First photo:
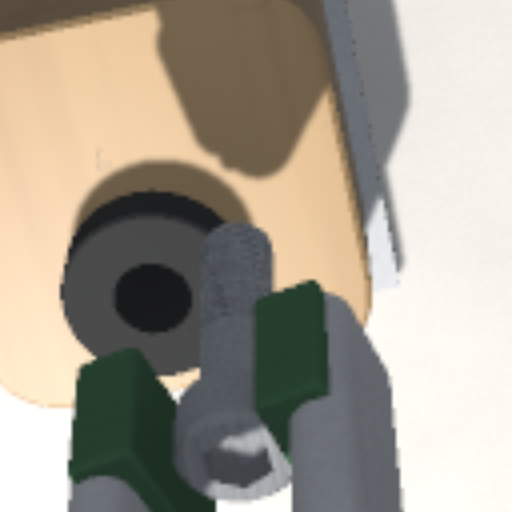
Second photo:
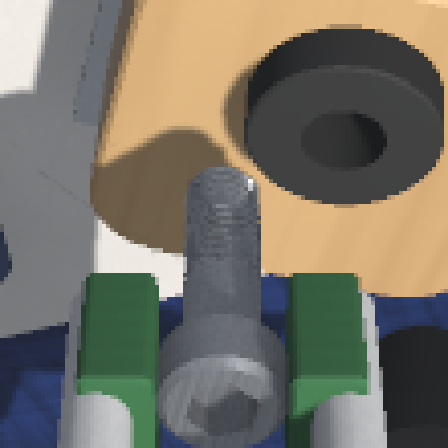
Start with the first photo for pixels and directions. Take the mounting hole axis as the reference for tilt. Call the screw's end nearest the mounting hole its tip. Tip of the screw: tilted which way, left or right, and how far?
2° to the left
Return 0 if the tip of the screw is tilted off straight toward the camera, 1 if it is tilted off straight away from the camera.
0
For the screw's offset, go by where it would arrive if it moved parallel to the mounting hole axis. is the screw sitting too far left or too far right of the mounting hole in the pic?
too far right
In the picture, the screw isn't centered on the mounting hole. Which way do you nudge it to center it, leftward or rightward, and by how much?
Leftward, 9.0 mm
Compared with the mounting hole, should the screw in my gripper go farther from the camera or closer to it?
It should go farther from the camera.
